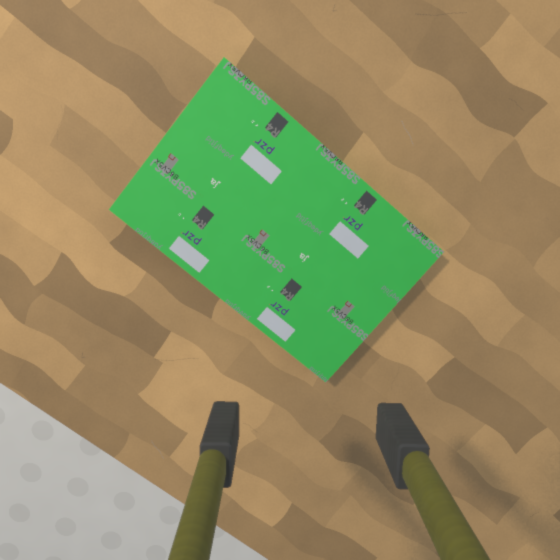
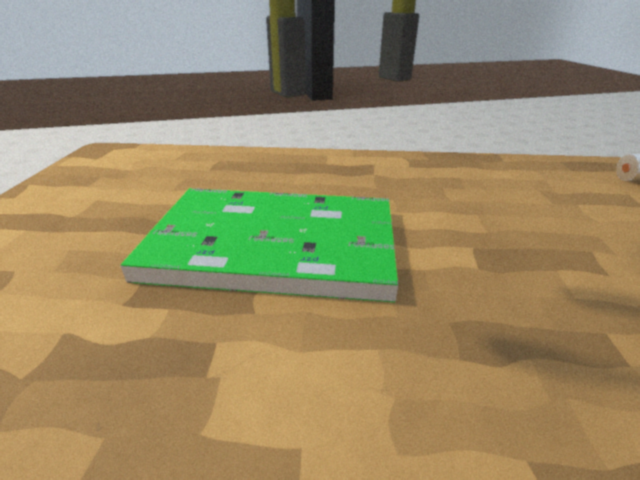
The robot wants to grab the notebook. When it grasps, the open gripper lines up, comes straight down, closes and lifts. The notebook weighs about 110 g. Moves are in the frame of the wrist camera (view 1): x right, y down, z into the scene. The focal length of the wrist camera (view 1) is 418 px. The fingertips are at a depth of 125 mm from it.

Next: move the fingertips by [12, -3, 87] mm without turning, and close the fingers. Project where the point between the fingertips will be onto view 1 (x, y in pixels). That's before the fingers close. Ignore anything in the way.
[319, 357]

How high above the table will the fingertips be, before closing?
11 mm

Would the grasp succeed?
No.

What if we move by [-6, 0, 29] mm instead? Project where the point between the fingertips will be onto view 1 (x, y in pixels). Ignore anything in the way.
[285, 394]

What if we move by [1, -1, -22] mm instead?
[317, 445]
